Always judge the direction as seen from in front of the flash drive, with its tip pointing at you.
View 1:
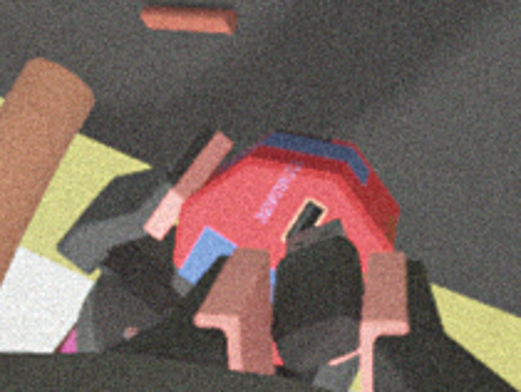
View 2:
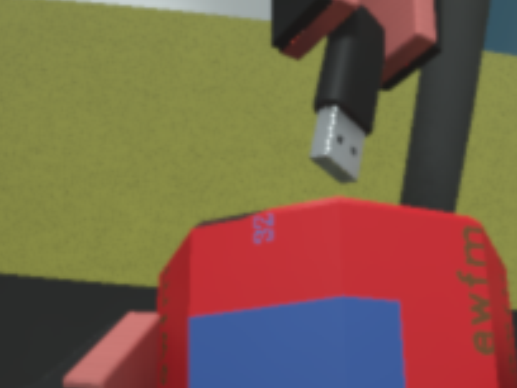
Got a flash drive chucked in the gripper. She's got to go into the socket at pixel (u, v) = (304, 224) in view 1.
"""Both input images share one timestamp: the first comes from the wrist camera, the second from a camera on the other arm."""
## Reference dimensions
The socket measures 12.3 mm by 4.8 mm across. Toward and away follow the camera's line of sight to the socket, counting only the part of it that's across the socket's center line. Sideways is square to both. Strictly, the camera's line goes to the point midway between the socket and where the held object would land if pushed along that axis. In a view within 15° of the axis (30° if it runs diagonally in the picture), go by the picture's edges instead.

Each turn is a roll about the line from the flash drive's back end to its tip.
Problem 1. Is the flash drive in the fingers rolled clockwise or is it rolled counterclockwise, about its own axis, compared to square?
Clockwise
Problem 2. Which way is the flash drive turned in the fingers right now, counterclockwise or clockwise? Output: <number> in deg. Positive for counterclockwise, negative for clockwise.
-23
